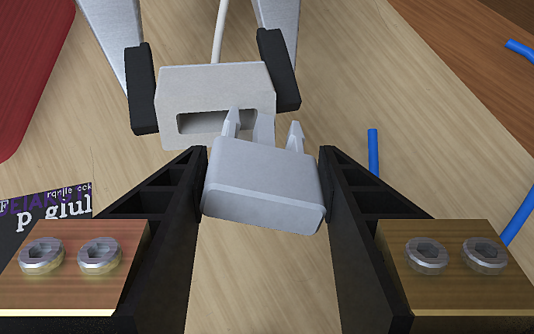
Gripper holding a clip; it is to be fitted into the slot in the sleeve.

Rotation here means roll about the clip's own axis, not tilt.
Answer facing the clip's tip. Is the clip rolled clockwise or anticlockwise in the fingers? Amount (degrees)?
Anticlockwise, 14.8°
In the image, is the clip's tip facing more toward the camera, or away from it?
Away
